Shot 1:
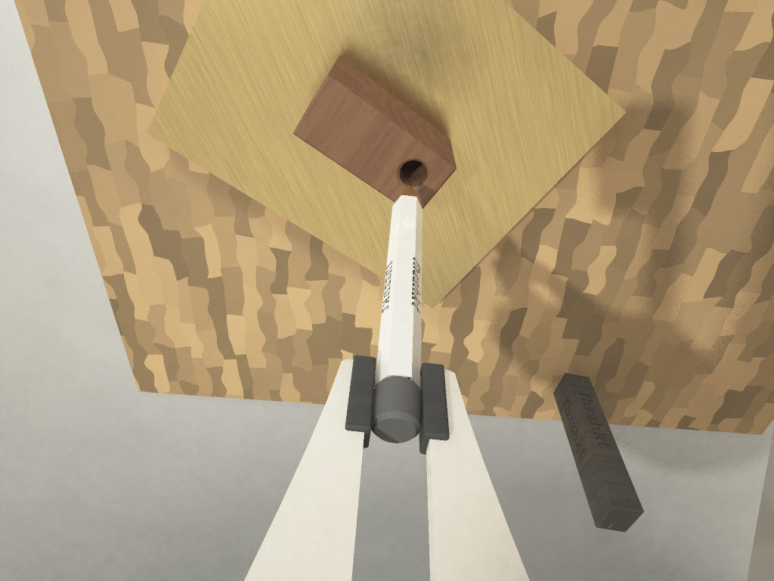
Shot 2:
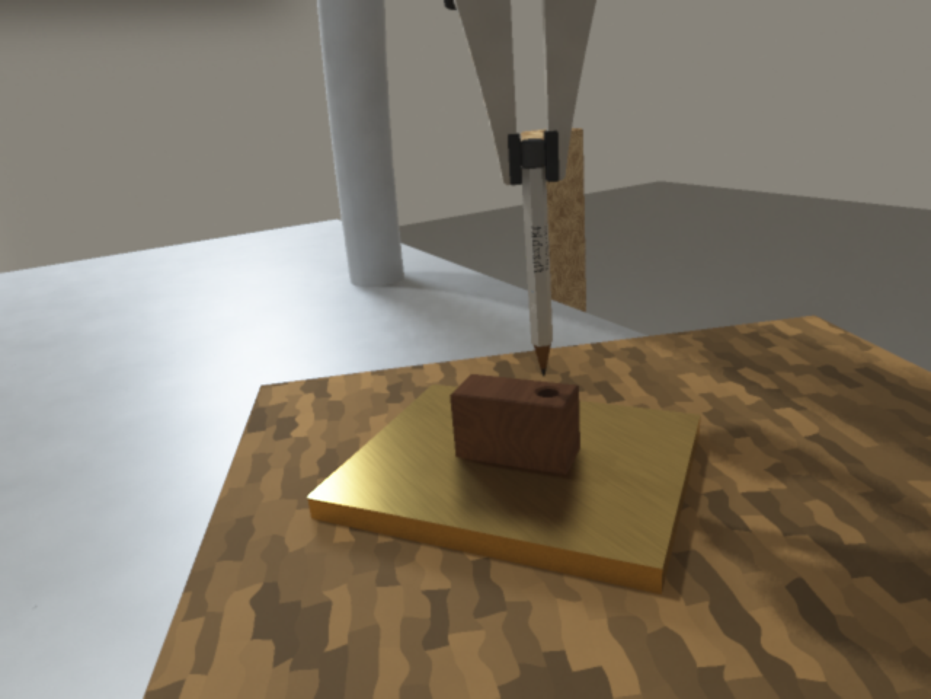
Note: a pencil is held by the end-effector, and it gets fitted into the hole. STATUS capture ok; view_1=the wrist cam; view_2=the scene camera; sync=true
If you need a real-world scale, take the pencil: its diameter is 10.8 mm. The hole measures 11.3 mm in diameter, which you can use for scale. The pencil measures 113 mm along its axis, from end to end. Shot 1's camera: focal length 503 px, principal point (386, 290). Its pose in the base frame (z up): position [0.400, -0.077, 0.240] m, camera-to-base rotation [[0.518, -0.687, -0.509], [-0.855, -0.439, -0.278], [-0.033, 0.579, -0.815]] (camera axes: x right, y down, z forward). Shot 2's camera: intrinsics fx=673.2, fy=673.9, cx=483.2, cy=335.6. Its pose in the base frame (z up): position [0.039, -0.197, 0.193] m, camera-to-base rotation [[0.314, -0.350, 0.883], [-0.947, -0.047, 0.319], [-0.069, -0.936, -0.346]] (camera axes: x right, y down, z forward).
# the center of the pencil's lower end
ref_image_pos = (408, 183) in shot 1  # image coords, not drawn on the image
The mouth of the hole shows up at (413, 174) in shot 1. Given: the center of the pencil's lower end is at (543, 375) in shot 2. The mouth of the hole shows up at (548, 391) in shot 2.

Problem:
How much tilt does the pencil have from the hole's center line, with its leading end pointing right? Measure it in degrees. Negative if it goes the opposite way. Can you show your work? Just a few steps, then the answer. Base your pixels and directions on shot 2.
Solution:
Leading end at (543, 375)
50 mm back along its center line: (538, 279)
If it were straight, that would be at (539, 277)
The difference has a component of 0.8 px left
At about 2.16 px/mm, that's 0.8 / 2.16 = 0.4 mm
Its back end leans asin(0.4 / 50) = 0° that way
Final answer: 0
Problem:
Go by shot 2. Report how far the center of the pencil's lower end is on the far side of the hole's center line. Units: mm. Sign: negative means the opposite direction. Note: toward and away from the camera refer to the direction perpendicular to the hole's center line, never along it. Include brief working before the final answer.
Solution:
Shot 2: leading end at (543, 375), hole at (548, 391)
Shot 1: leading end at (408, 183), hole at (413, 174)
Let g be the gap along the axis, d the offset away from shot 2's camera, and s the offset to the right in shot 2
s ≈ -1.8 mm
In shot 2 it looks 7.8 mm out along the axis: 0.9 g + 0.43 d = 7.8
In shot 1 it looks 3.1 mm out along the axis: 0.38 g - 0.87 d + 0.32 s = 3.1
Solving: g = 8.8 mm, d = -0.4 mm
Final answer: -0.4
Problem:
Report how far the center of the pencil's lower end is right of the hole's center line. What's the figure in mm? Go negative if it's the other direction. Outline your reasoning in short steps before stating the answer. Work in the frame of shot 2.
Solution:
Leading end at (543, 375), hole at (548, 391)
Gap along the axis ≈ 8.8 mm
Pushed straight in, it lands at (544, 392)
Its miss has a component of 3.7 px left
Scale that way ≈ 2.02 px/mm
Offset = 3.7 / 2.02 = 1.8 mm
Final answer: -1.8
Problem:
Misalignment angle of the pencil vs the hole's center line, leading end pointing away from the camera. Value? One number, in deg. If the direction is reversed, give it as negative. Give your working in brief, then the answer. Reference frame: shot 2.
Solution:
If it were straight, the pencil would be seen about 66° from end-on
It's seen about 62° from end-on
Its back end leans 66 - 62 = 4° toward the camera, so its leading end points away from the camera
Final answer: 4
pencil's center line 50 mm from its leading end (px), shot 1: (404, 258)
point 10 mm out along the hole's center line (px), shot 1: (413, 185)
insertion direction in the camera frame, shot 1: [0.03, -0.58, 0.81]
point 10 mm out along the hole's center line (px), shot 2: (547, 373)
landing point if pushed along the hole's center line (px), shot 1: (408, 174)
